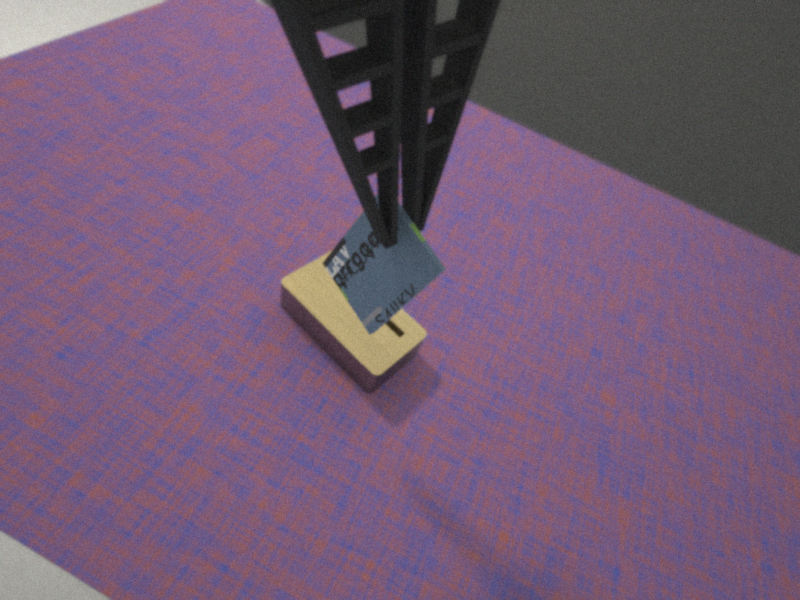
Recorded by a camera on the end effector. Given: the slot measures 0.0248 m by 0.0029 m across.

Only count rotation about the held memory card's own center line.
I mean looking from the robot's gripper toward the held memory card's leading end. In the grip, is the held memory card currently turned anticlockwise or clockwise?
anticlockwise
